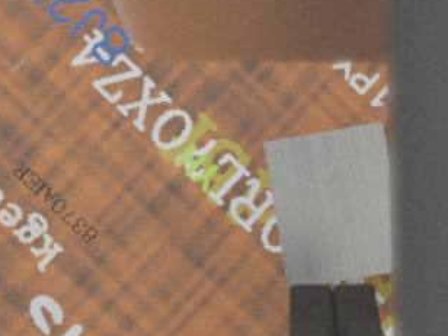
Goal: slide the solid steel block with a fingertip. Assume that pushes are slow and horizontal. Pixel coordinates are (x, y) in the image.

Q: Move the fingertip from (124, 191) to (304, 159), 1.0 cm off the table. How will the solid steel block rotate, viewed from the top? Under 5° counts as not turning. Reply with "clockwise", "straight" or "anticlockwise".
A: clockwise
